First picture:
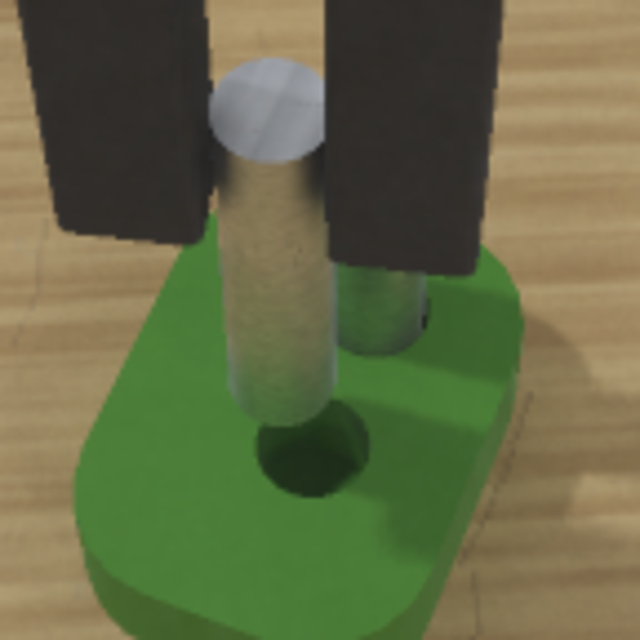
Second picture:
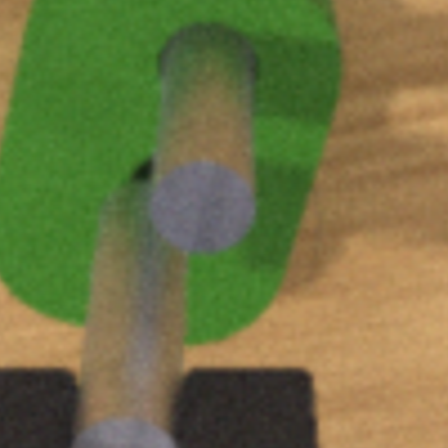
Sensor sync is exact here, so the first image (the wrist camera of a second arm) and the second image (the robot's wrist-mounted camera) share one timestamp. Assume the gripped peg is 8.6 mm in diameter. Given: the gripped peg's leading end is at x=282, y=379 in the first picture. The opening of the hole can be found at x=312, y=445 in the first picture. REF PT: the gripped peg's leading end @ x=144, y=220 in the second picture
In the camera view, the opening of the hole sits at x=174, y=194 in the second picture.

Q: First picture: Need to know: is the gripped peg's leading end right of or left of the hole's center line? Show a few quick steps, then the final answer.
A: Leading end at x=282, y=379, hole at x=312, y=445
Gap along the axis ≈ 8.3 mm
Pushed straight in, it lands at x=284, y=426
Its miss has a component of 27.8 px left
Scale that way ≈ 11.86 px/mm
Offset = 27.8 / 11.86 = 2.3 mm
Answer: left
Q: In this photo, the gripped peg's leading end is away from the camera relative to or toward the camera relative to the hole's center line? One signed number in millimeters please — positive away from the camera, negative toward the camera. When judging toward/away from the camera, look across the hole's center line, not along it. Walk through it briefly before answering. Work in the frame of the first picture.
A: The first picture: leading end at x=282, y=379, hole at x=312, y=445
The second picture: leading end at x=144, y=220, hole at x=174, y=194
Let g be the gap along the axis, d the offset away from the first picture's camera, and s the offset to the right in the first picture
s ≈ -2.3 mm
In the first picture it looks 5.4 mm out along the axis: 0.45 g + 0.89 d + 0.01 s = 5.4
In the second picture it looks 2.7 mm out along the axis: 0.46 g - 0.86 d - 0.22 s = 2.7
Solving: g = 8.3 mm, d = 1.9 mm
Answer: 1.9
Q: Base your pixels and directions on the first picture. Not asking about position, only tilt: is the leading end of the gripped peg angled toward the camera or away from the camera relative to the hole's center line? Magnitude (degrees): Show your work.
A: Leading end at x=282, y=379
30 mm back along its center line: x=274, y=183
If it were straight, that would be at x=272, y=179
The difference has a component of 3.8 px toward the camera
At about 11.73 px/mm, that's 3.8 / 11.73 = 0.3 mm
Its back end leans asin(0.3 / 30) = 1° that way, so its leading end points away from the camera
Answer: 1 degree away
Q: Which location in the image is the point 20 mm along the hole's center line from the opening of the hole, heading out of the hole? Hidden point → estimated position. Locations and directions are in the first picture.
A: x=309, y=328
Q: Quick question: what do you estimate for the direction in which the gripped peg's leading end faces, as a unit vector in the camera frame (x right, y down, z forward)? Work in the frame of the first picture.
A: [0.02, 0.54, 0.84]
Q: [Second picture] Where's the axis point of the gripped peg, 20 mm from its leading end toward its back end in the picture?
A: x=135, y=330
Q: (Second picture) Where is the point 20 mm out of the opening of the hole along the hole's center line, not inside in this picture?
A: x=167, y=294
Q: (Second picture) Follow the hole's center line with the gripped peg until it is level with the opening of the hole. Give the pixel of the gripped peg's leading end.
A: x=147, y=181
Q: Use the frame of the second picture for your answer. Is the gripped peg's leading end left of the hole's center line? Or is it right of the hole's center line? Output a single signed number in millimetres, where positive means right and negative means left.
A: -2.8
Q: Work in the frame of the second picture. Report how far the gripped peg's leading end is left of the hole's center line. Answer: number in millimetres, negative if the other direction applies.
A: 2.8
